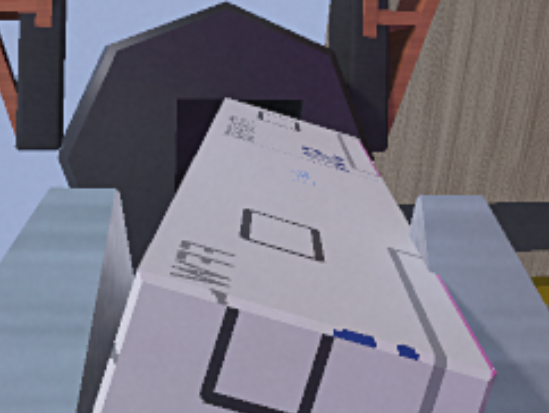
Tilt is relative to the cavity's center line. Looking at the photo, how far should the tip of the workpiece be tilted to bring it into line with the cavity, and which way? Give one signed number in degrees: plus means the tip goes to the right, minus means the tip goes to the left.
-10°
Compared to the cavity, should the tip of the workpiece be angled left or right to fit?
Left.
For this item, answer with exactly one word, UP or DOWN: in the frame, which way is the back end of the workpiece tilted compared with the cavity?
DOWN
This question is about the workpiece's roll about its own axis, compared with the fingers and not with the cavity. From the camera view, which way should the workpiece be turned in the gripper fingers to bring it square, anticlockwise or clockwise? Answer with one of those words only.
anticlockwise
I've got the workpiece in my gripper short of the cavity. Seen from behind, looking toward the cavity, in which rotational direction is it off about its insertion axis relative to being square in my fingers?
Clockwise
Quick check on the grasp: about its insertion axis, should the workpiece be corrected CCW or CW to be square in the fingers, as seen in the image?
CCW
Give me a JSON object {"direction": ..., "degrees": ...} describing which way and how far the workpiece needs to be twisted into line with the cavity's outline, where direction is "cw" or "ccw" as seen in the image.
{"direction": "ccw", "degrees": 16}
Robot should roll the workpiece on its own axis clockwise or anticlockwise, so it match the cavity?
anticlockwise
